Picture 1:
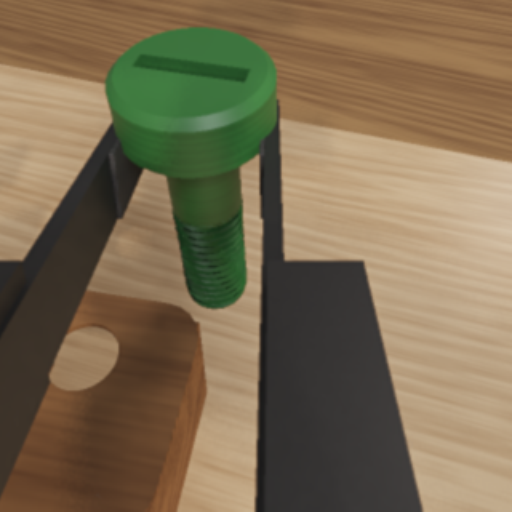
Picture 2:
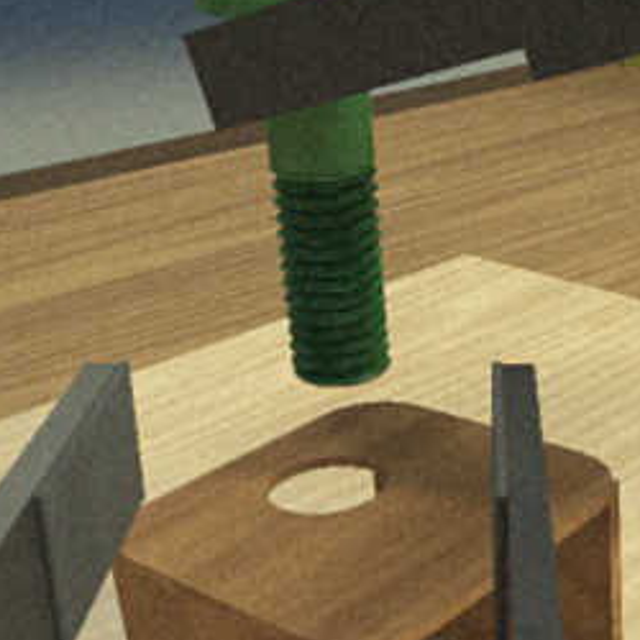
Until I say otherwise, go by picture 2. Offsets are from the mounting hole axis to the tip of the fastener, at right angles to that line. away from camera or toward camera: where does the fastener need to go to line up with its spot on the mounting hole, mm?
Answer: toward camera, 44.2 mm
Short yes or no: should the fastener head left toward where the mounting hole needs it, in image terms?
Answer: Yes
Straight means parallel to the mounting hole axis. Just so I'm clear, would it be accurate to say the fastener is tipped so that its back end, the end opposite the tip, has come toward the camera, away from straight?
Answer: Yes
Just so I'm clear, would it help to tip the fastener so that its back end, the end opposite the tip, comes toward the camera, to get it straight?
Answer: No
